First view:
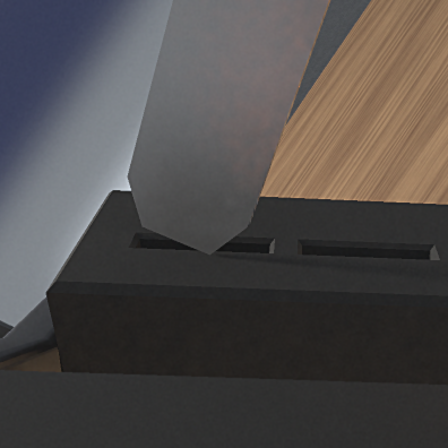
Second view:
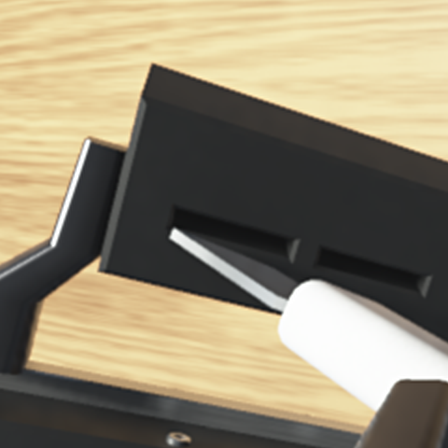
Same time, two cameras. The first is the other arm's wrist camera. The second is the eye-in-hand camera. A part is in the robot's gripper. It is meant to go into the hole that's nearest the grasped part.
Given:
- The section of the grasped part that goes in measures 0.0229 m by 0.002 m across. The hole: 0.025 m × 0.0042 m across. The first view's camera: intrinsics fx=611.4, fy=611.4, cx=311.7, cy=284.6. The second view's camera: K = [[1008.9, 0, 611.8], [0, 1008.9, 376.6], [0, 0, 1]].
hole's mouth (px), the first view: (203, 242)
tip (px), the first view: (177, 239)
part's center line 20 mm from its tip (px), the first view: (208, 137)
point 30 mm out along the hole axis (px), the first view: (194, 81)
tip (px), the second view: (210, 244)
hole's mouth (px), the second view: (234, 234)
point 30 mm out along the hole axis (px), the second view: (238, 277)
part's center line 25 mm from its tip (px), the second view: (256, 274)
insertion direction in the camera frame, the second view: [-0.34, -0.40, 0.85]
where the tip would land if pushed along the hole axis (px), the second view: (210, 242)
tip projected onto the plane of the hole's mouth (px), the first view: (177, 250)

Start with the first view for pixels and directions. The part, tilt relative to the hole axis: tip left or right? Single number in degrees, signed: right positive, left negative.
-19

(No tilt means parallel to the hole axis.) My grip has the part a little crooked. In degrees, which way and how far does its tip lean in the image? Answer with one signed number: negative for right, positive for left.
19°

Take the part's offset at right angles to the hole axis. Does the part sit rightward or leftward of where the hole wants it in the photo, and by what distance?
Leftward, 4.8 mm

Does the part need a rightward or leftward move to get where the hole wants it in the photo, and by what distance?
Rightward, 4.8 mm

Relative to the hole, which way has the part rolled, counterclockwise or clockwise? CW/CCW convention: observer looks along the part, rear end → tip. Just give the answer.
clockwise

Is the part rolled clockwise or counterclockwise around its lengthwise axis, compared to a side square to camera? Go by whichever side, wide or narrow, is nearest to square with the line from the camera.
clockwise

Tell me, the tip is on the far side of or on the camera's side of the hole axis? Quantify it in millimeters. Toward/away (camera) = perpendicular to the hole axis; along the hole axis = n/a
2.2 mm to the camera's side

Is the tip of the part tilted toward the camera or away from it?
toward

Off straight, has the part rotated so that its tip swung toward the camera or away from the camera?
Toward the camera

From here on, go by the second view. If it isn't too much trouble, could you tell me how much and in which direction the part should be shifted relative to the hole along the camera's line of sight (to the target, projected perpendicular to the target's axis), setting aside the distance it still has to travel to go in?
1.7 mm toward the camera

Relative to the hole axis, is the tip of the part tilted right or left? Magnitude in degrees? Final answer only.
20 degrees left

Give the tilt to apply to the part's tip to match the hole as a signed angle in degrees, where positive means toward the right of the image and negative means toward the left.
+20°
